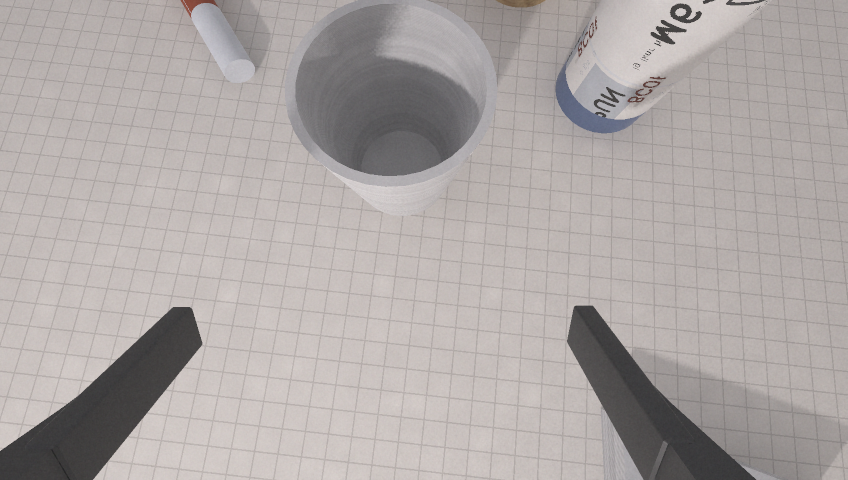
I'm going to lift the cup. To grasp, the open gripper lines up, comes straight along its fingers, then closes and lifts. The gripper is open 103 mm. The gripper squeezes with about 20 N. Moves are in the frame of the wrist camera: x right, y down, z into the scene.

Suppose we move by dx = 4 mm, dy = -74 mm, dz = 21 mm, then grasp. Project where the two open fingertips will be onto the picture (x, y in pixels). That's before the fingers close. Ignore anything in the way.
[247, 89] and [556, 90]

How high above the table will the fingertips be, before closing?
75 mm

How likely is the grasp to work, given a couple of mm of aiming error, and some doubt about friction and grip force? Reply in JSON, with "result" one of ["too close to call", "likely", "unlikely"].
{"result": "likely"}

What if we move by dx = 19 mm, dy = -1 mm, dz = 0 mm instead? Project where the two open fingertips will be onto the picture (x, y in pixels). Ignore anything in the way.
[267, 322] and [637, 321]

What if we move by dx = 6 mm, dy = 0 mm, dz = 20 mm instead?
[254, 312] and [565, 310]
